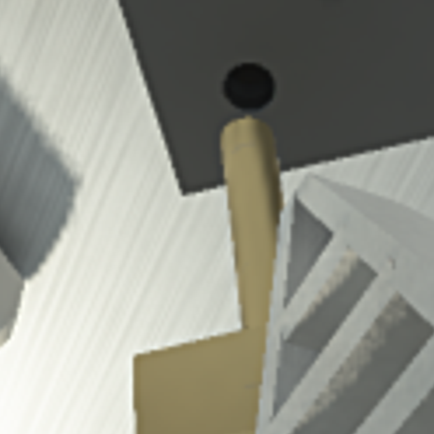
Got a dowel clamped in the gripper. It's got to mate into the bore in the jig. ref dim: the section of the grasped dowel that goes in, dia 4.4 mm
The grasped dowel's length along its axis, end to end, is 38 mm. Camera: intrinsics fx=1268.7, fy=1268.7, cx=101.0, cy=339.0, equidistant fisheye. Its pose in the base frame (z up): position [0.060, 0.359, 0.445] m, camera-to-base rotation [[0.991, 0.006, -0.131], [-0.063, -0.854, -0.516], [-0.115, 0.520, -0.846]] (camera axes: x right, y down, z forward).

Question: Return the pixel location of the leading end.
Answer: (247, 139)

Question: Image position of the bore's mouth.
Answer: (249, 87)

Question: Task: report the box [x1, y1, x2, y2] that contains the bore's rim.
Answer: [224, 63, 275, 111]

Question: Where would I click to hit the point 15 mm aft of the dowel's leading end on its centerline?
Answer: (264, 262)

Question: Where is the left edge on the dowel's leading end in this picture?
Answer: (220, 140)

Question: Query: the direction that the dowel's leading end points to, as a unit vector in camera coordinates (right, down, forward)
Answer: [0.00, -0.72, 0.69]

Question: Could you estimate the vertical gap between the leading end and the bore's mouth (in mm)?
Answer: 10.7 mm

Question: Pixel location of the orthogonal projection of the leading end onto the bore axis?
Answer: (248, 131)

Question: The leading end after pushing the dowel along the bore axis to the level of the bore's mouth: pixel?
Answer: (248, 94)

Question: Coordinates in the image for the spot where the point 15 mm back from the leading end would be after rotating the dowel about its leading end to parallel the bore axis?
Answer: (244, 218)

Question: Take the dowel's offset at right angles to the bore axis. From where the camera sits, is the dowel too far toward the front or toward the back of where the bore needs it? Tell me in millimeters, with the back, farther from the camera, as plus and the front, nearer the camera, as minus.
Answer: +0.7 mm

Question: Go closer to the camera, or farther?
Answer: Closer.

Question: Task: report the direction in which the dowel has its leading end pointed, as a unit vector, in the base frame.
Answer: [-0.09, 0.26, -0.96]

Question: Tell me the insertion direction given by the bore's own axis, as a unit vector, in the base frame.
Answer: [0.00, 0.00, -1.00]

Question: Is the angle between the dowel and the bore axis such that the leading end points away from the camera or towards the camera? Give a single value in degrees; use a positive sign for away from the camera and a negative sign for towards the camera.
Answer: -15.1

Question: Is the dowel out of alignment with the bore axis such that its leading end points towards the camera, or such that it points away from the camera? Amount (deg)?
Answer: towards, 15.1°

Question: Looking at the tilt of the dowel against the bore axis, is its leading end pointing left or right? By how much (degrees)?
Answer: left, 6.0°
